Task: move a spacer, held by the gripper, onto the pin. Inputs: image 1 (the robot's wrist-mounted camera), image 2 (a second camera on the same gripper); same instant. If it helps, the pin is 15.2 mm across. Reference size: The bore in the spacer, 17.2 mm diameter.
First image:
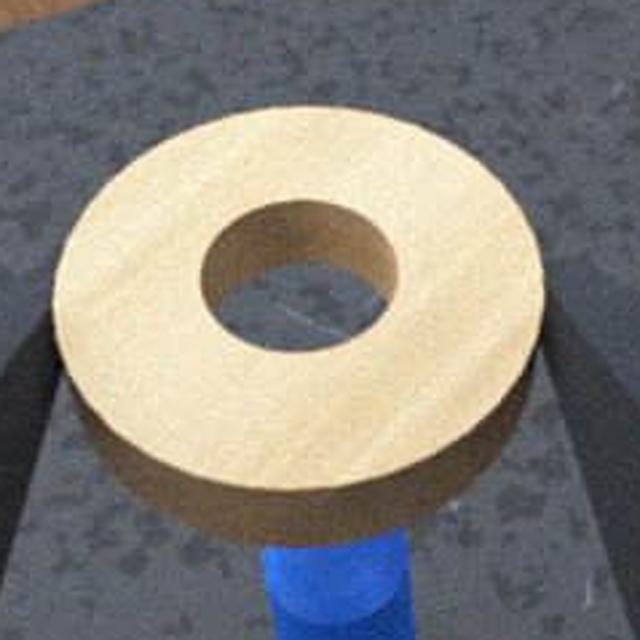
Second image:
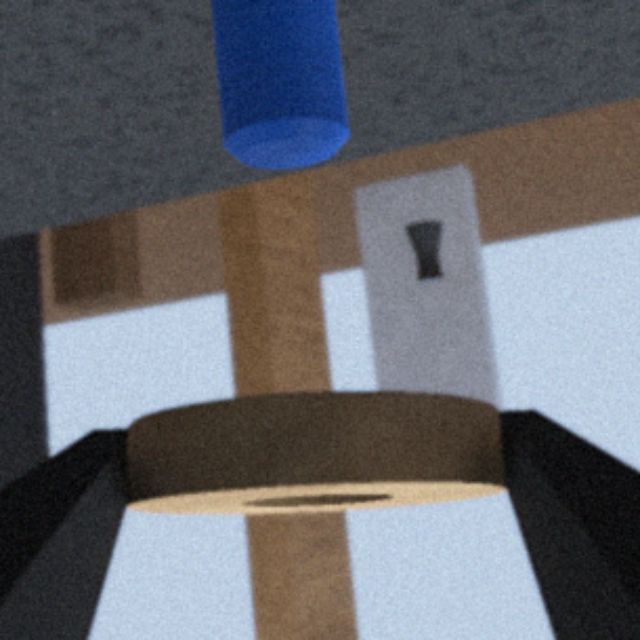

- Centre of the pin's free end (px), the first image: (333, 547)
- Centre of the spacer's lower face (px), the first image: (302, 336)
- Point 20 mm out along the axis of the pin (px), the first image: (315, 420)
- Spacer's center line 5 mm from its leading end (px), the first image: (300, 300)
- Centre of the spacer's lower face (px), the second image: (314, 421)
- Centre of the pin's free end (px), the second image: (288, 154)
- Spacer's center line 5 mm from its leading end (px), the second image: (316, 466)
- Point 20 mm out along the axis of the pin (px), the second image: (304, 319)
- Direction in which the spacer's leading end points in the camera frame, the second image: [-0.05, -0.96, 0.29]
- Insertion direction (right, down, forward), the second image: [-0.11, -0.97, 0.21]
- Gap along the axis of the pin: 0.0318 m
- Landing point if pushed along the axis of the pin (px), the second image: (288, 153)
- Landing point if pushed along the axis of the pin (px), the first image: (333, 548)

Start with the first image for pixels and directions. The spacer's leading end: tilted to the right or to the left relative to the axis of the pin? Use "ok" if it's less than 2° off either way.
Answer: Left

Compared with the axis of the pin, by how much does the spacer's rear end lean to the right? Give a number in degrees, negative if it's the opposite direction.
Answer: 3

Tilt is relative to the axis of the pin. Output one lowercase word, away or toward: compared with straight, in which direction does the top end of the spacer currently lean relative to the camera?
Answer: toward

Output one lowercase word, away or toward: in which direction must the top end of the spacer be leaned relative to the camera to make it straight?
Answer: away

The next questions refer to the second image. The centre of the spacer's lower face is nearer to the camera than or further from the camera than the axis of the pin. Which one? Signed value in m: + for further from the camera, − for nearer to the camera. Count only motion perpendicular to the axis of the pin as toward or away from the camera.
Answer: -0.0002
